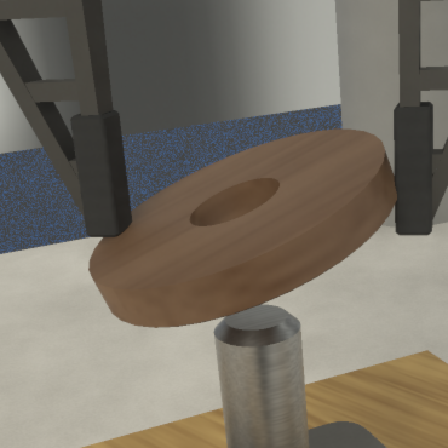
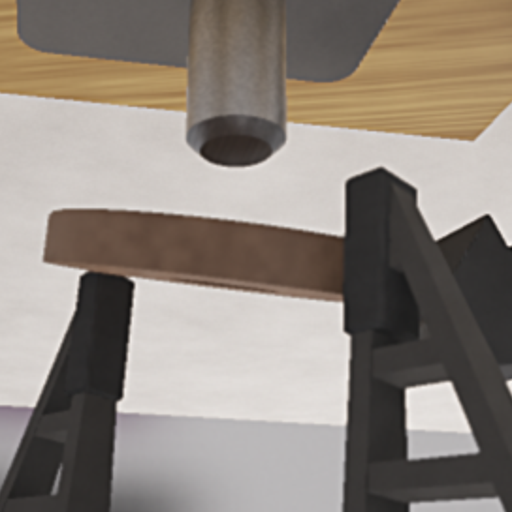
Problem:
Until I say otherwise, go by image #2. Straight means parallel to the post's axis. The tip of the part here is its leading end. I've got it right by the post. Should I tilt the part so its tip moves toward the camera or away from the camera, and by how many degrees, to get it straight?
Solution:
Tip away from the camera, 17°
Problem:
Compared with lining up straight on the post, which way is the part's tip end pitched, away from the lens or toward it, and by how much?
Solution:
Toward the lens, 17°
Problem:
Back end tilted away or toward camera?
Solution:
away
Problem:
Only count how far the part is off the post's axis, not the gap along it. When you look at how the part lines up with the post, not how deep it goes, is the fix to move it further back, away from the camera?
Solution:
Yes
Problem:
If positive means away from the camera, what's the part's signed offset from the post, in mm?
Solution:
-0.7 mm
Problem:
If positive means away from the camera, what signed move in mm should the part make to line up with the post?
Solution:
+0.7 mm
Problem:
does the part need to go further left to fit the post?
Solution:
no
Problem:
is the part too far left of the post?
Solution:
yes
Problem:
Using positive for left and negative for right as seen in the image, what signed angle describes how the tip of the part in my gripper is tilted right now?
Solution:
-6°
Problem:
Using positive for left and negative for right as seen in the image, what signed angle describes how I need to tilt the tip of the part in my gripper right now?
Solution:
6°
